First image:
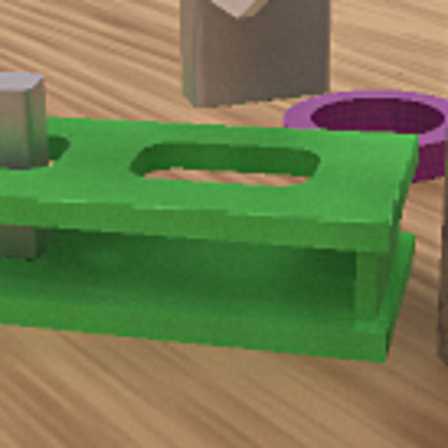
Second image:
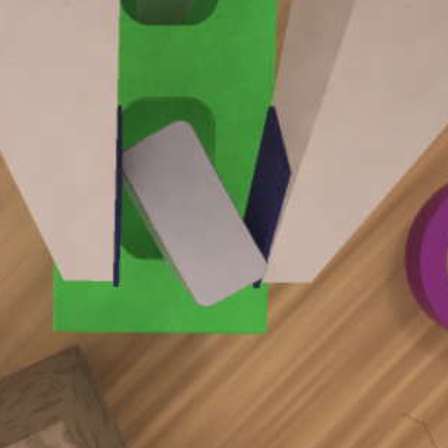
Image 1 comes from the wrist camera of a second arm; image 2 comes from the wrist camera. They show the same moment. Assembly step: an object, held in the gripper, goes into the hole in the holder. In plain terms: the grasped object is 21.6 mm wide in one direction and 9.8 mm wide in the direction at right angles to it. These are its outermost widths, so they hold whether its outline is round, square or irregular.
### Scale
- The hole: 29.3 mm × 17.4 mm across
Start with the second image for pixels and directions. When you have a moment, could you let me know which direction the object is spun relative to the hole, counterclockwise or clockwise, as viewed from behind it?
Counterclockwise
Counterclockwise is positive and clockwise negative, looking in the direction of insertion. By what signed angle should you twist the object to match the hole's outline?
-30°
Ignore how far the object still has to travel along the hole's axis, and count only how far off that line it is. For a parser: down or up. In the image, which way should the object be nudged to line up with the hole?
up
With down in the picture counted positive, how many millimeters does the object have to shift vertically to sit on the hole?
-5.0 mm
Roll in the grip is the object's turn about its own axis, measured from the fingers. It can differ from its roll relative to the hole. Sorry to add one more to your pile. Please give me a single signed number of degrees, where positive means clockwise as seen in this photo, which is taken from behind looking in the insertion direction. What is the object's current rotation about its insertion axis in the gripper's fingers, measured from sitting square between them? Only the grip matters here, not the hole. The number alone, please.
-30
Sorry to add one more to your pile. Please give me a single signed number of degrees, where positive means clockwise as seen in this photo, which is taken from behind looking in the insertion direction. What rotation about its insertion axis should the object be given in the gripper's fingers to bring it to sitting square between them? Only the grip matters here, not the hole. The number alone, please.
30
